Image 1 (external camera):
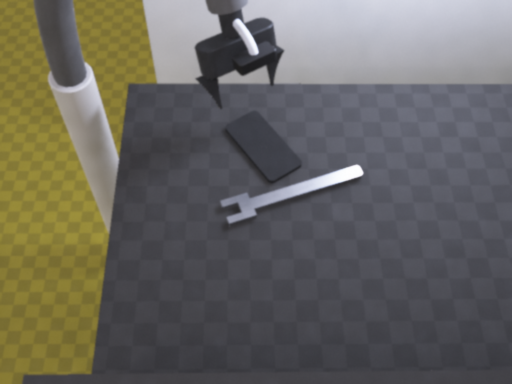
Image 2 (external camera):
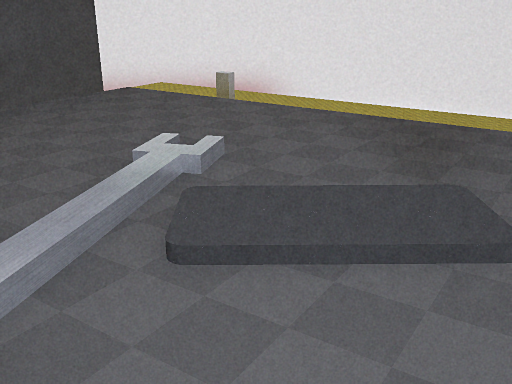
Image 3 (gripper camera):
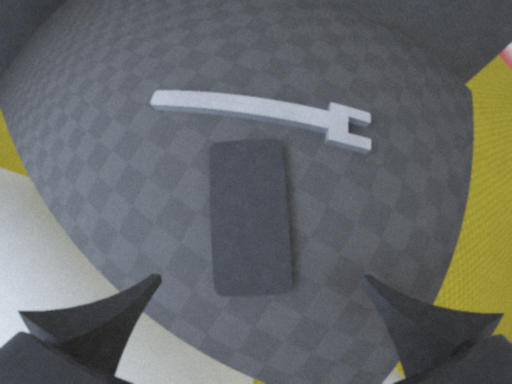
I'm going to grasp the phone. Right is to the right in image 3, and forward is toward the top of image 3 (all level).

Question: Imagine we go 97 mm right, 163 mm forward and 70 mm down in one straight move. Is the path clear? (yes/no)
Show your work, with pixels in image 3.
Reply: Path of the gripper's tip: [261, 284] to [352, 93]
Height above the table: 114 mm to 44 mm
Nothing is in the way.
Answer: yes
